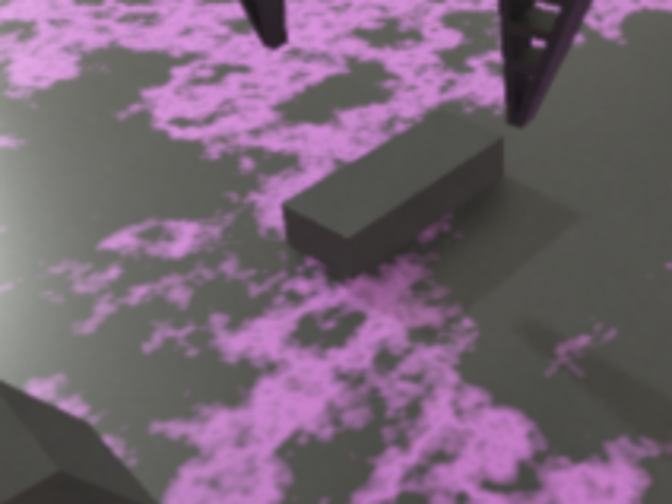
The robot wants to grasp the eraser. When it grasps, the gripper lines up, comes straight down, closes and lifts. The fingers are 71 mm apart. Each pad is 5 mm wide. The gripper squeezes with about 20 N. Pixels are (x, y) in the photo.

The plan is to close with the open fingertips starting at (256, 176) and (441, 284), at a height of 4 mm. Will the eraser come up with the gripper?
Yes.
